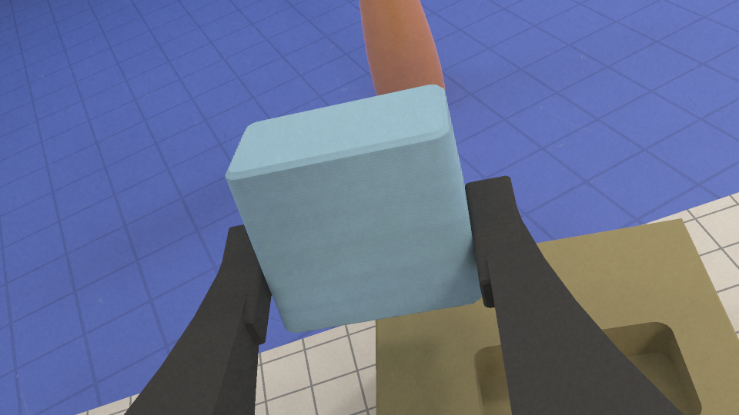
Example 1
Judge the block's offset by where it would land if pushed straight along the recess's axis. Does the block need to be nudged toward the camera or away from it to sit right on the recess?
Toward it
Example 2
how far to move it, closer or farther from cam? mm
closer, 18.8 mm
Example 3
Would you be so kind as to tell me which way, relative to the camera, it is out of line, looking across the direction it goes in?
Away from the camera
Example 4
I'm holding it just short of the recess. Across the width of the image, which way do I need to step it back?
To the right.
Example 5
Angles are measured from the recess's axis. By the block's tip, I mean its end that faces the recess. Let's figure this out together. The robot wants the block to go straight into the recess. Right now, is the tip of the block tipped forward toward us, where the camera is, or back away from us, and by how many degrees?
Forward toward us, 10.5 degrees.
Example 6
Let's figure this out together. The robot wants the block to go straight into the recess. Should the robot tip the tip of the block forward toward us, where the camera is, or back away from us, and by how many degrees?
Back away from us, 10.5 degrees.
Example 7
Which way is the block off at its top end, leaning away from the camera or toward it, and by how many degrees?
Away from the camera, 10.5°
